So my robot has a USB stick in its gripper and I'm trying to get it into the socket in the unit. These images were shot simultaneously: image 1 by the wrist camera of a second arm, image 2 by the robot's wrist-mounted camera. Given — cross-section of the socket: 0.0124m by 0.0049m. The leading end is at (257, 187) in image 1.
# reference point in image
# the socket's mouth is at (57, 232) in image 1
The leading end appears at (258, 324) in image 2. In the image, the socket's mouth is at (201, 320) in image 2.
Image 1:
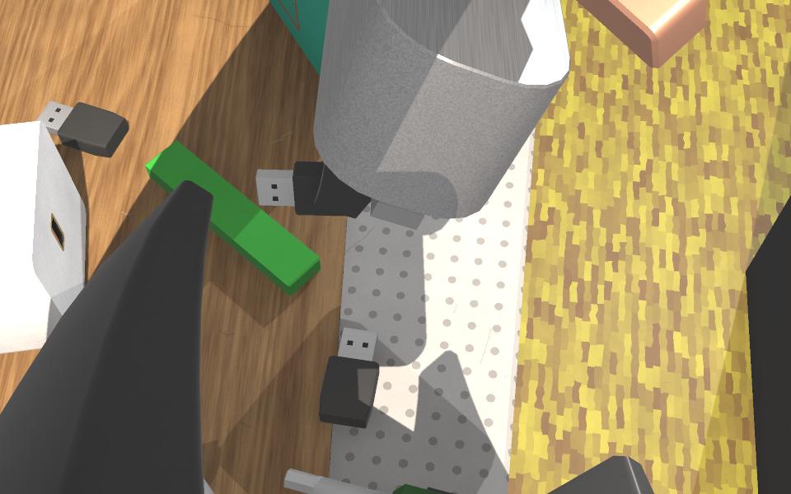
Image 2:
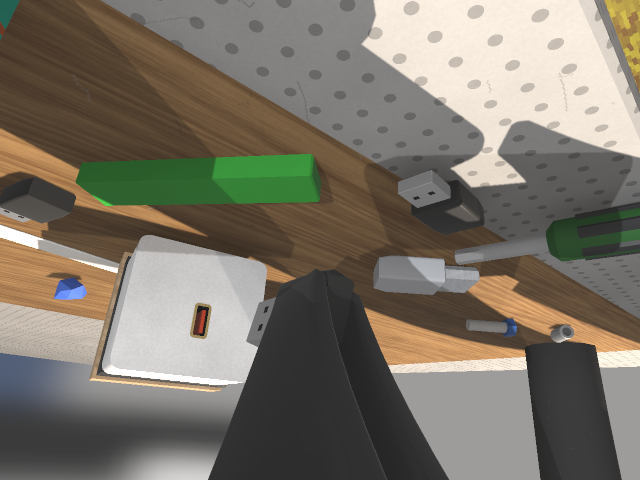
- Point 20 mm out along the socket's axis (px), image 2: (215, 312)
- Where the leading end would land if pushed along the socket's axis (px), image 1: (46, 212)
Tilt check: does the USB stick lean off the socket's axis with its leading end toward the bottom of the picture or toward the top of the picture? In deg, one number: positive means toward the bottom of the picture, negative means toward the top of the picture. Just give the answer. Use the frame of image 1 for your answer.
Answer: -8
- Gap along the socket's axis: 0.0672 m
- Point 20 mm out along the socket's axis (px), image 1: (119, 225)
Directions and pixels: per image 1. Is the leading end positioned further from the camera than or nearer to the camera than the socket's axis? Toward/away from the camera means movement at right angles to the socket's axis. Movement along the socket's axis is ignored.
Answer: Nearer
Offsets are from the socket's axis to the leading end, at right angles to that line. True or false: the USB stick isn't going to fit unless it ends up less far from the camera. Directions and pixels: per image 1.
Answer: False
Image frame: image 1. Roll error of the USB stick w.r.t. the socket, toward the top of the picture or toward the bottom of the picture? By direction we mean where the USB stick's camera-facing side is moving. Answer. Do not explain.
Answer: Up
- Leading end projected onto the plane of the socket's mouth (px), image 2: (195, 348)
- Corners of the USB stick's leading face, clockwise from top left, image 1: (257, 168), (260, 196), (258, 205), (255, 178)
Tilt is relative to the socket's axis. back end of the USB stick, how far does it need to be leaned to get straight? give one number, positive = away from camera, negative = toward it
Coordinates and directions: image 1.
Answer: +5°
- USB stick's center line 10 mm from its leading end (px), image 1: (288, 188)
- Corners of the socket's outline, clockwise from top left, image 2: (197, 305), (209, 307), (204, 336), (192, 334)
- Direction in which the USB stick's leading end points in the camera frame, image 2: [-0.64, 0.27, 0.72]
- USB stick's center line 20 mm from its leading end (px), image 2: (301, 313)
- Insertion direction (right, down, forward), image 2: [-0.50, 0.30, 0.81]
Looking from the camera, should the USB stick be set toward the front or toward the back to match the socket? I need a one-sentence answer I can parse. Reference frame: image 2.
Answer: It should be set toward the back.
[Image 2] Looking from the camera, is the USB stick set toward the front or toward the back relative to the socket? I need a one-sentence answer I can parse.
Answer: It is set toward the front.
